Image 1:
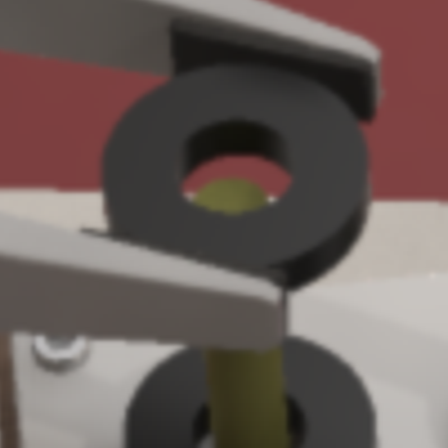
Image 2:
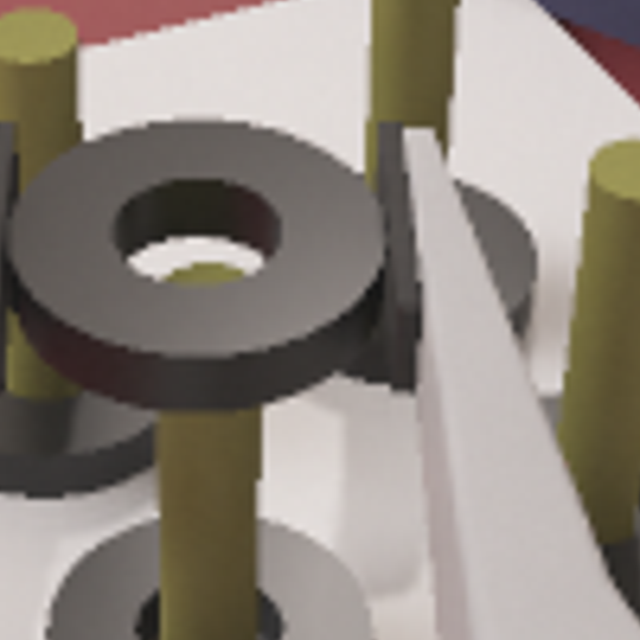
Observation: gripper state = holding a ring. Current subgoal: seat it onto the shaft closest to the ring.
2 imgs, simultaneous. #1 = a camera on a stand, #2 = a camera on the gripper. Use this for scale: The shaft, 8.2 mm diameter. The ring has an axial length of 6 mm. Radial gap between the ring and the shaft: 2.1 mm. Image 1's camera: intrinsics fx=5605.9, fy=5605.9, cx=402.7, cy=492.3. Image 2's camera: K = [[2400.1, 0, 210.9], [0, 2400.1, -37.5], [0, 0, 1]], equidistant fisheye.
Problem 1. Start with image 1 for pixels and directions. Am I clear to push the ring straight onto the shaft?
Yes. It's lined up and straight, so slide it straight on.
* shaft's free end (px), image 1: [230, 208]
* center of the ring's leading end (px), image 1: [237, 201]
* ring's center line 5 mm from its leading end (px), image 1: [235, 170]
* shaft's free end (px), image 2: [208, 297]
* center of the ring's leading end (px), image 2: [197, 290]
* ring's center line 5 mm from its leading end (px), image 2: [197, 238]
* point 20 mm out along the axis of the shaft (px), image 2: [208, 77]
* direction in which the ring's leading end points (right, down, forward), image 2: [0.00, 0.84, 0.54]
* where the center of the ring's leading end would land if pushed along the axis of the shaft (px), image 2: [197, 292]
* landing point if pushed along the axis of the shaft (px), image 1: [237, 203]
